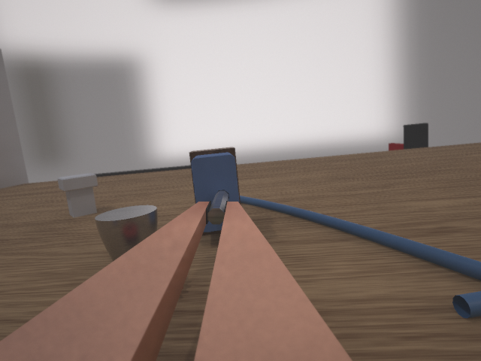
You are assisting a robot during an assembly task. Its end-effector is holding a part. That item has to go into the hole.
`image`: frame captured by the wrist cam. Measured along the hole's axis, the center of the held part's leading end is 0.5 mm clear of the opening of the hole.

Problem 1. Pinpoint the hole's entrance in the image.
(222, 196)
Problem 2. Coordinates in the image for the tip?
(222, 196)
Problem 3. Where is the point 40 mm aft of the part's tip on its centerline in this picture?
(216, 215)
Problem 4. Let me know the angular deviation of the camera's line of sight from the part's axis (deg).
12.4°
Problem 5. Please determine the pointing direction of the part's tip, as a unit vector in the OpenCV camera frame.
[0.00, -0.15, 0.99]
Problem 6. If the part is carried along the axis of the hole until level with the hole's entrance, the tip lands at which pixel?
(222, 196)
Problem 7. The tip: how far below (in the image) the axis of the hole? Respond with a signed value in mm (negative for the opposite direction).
0.0
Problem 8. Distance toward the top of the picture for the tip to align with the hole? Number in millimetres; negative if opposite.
0.0
